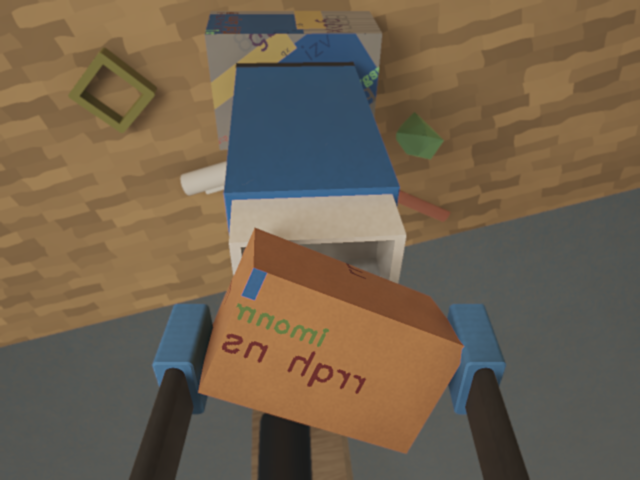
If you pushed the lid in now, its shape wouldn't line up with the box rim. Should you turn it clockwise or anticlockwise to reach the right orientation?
Turn it anticlockwise.
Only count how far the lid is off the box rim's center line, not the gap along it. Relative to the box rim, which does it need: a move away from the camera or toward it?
toward
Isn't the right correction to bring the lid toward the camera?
Yes
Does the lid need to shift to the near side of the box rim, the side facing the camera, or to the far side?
near
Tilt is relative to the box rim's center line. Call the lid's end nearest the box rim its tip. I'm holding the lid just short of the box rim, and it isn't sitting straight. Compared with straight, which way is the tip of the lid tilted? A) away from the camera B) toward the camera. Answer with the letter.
A
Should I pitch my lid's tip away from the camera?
No.
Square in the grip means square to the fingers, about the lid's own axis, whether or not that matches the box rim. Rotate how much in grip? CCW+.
+25.0°
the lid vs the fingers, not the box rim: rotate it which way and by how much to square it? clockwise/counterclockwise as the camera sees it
counterclockwise, 25.0°
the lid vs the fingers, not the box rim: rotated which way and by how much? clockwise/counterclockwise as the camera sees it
clockwise, 25.0°
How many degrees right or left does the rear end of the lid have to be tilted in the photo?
3.5° left.
